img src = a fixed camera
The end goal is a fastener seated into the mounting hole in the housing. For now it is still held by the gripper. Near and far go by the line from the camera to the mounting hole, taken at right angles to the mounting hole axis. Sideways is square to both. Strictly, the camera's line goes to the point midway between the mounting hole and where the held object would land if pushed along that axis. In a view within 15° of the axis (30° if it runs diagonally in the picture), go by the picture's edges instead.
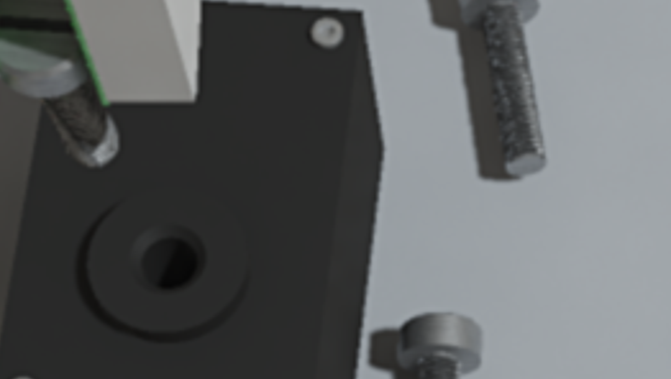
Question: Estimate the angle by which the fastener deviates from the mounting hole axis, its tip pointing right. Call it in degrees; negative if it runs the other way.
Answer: 2

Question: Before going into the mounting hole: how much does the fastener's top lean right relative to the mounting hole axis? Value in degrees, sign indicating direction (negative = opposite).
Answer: -2

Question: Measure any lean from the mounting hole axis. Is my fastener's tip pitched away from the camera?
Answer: Yes.

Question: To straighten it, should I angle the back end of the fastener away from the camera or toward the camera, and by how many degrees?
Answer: Away from the camera, 5 degrees
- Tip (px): (93, 143)
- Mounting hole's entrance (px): (167, 258)
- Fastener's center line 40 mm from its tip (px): (36, 26)
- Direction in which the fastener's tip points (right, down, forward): [0.01, 0.26, 0.97]
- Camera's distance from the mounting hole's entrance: 42.8 cm

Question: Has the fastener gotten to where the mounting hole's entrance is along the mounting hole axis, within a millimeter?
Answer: No
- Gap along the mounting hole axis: 40.2 mm
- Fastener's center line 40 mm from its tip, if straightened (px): (38, 1)
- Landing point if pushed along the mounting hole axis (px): (137, 260)
